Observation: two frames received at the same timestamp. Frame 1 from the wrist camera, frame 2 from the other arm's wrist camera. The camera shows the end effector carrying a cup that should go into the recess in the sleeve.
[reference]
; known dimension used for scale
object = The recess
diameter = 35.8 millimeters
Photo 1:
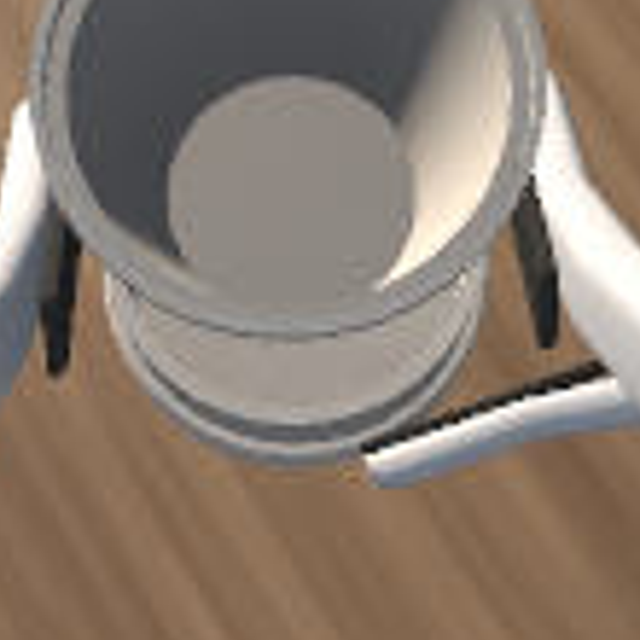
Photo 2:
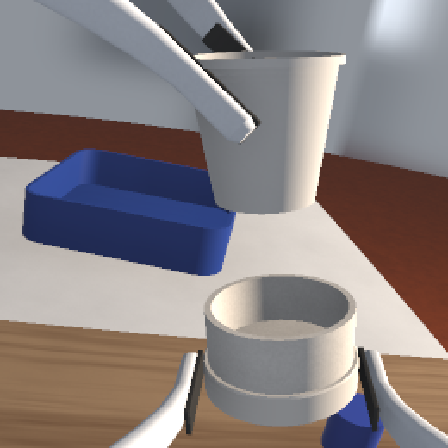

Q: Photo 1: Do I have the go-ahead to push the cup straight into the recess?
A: Yes. It's lined up and straight, so slide it straight in.
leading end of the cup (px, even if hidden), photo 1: [292, 198]
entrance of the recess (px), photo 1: [294, 234]
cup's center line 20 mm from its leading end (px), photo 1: [289, 136]
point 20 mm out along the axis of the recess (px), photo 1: [291, 184]
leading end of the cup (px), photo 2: [265, 199]
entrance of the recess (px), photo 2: [280, 303]
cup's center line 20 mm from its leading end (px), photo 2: [263, 117]
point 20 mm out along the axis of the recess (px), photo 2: [279, 230]
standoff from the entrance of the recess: 27.8 mm
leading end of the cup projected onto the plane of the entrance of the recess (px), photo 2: [267, 302]
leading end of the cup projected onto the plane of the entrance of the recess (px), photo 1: [296, 266]
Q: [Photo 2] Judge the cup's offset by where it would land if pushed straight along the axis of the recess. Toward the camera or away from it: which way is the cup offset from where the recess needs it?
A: Away
